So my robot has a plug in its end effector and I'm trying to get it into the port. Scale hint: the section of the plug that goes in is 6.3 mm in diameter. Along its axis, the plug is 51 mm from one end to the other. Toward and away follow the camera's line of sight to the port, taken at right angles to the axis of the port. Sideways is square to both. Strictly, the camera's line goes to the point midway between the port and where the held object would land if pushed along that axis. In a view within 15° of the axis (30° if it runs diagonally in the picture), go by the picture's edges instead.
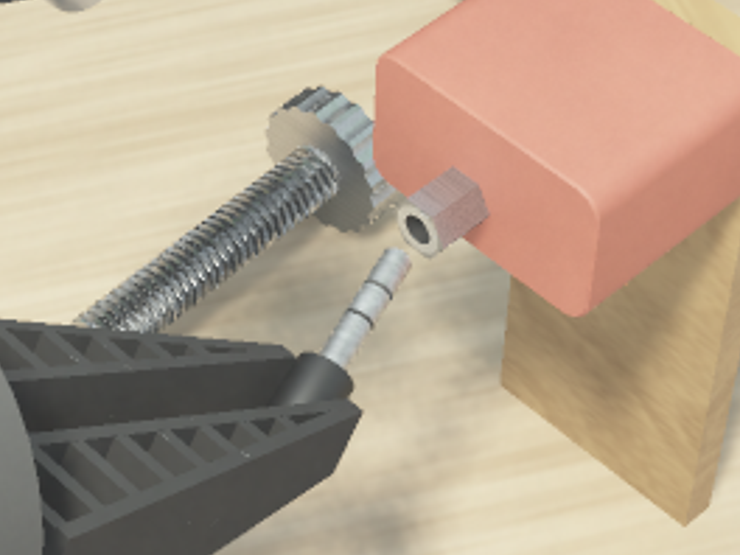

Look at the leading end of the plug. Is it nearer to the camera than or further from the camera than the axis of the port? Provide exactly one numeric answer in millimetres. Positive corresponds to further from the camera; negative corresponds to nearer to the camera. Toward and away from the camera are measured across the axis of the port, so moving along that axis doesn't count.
-4.5

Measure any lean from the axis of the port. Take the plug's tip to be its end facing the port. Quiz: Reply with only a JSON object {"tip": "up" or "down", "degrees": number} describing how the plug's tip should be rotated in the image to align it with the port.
{"tip": "down", "degrees": 19}

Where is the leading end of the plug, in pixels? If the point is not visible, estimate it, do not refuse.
(399, 255)

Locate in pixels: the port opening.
(417, 229)

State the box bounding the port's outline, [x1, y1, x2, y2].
[405, 214, 430, 244]

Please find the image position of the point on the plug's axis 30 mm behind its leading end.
(325, 373)

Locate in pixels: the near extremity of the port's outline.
(424, 224)

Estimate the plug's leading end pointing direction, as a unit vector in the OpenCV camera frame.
[0.50, -0.73, 0.47]

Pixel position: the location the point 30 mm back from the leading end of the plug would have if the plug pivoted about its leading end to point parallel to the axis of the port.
(288, 335)

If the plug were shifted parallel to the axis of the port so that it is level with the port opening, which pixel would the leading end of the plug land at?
(433, 231)
